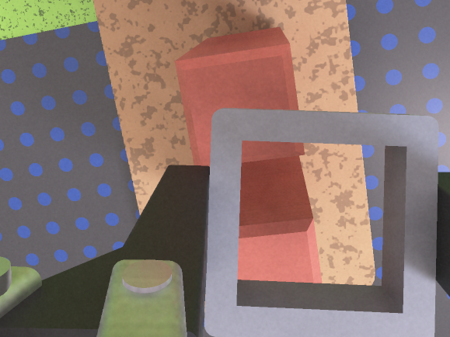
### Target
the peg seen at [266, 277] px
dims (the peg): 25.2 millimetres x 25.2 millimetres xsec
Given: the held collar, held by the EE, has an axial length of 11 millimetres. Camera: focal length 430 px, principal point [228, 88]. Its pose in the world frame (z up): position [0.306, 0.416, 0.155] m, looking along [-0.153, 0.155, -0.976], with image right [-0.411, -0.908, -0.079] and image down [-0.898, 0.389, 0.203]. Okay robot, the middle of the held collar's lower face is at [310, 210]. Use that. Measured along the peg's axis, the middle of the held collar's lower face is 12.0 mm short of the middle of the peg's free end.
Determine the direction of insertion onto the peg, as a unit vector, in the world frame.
[0.00, 0.00, -1.00]
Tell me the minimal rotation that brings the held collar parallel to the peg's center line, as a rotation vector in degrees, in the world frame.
[-8, -11, 0]
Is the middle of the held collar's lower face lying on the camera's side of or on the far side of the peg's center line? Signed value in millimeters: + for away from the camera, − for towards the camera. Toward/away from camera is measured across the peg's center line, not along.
-23
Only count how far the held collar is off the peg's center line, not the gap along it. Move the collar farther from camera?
Yes
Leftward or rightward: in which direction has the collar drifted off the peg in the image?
Rightward
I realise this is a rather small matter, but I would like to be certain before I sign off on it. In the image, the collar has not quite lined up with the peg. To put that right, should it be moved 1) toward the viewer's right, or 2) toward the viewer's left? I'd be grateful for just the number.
2
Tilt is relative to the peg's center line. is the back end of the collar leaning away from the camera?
no
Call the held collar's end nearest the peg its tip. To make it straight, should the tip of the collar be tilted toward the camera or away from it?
The tip should be tilted 13° toward the camera.
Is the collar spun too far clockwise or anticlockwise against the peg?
clockwise
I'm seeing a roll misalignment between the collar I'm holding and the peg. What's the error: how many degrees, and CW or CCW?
11° CW
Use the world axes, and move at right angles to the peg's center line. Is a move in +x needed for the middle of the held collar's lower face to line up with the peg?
no
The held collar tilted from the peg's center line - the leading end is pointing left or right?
left
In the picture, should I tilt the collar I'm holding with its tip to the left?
No
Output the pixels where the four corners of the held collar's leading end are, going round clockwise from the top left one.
[215, 107], [413, 114], [408, 315], [208, 306]
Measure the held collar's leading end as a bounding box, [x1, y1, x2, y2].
[208, 107, 413, 315]
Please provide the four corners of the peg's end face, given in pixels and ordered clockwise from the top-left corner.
[215, 241], [306, 231], [318, 312], [229, 320]
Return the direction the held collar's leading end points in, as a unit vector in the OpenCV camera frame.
[0.02, 0.03, 1.00]
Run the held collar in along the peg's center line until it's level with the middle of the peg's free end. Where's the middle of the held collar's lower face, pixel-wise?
[305, 184]
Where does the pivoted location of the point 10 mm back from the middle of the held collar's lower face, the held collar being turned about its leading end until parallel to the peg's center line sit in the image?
[317, 237]
